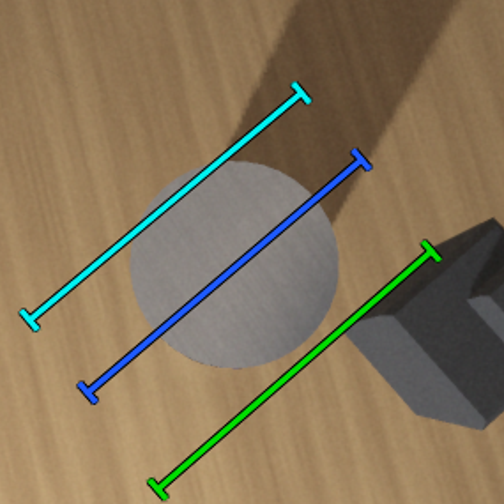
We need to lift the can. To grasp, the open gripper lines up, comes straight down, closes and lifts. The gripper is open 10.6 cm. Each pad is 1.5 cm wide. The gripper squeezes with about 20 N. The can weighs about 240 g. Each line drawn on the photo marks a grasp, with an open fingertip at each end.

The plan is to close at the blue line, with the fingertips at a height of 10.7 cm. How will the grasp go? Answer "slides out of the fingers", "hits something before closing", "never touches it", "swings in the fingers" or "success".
success
